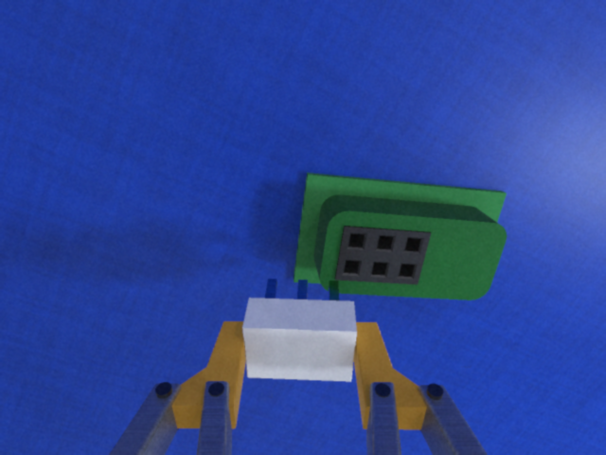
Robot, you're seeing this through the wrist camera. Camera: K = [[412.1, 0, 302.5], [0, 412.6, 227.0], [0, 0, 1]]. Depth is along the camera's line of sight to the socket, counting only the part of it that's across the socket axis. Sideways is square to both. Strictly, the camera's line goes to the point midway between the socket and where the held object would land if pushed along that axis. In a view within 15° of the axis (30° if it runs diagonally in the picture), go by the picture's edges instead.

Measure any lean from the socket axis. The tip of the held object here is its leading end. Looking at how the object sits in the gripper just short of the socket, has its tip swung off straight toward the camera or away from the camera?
Its tip has swung 7° toward the camera.
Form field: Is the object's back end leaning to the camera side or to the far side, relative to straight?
The back end leans 7° to the far side.
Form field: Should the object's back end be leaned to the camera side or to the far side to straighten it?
The back end should be leaned 7° to the camera side.
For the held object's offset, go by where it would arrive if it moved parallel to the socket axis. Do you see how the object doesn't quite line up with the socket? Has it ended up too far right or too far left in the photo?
It's ended up too far left.
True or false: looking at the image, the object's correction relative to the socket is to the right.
True
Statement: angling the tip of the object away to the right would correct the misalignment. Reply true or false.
false
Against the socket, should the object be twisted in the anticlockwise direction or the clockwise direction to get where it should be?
clockwise
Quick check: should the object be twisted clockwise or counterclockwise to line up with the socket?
clockwise
